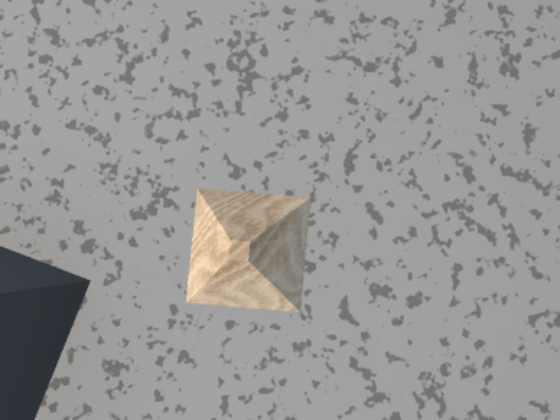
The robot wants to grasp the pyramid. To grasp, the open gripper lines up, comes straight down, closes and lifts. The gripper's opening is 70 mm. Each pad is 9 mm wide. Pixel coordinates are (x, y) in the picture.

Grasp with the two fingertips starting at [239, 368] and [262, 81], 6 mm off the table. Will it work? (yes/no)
no
